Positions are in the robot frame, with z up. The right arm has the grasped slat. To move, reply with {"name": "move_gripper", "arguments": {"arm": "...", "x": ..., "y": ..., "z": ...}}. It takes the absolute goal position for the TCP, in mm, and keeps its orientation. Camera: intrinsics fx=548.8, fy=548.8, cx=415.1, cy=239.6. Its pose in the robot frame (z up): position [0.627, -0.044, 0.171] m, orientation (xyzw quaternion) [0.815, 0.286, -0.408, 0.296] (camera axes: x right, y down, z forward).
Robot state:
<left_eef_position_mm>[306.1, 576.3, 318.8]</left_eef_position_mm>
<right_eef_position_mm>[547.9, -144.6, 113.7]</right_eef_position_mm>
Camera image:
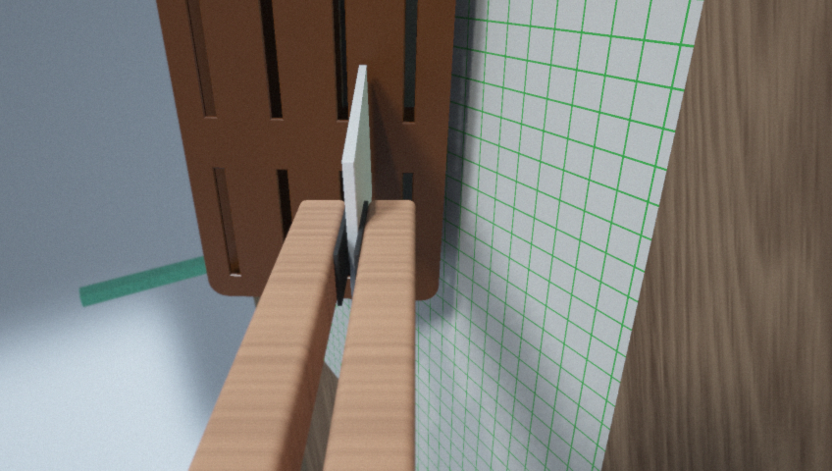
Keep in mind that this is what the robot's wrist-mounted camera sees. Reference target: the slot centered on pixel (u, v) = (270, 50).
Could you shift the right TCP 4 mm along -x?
{"name": "move_gripper", "arguments": {"arm": "right", "x": 543.9, "y": -144.6, "z": 113.7}}
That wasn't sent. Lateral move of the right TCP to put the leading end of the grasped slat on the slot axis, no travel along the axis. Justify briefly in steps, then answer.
Now at [547.9, -144.6, 113.7]
Move by [-27.2, 18.7, 28.2]
x: 547.9 - 27.2 = 520.7
y: -144.6 + 18.7 = -125.9
z: 113.7 + 28.2 = 141.9
Answer: {"name": "move_gripper", "arguments": {"arm": "right", "x": 520.7, "y": -125.9, "z": 141.9}}
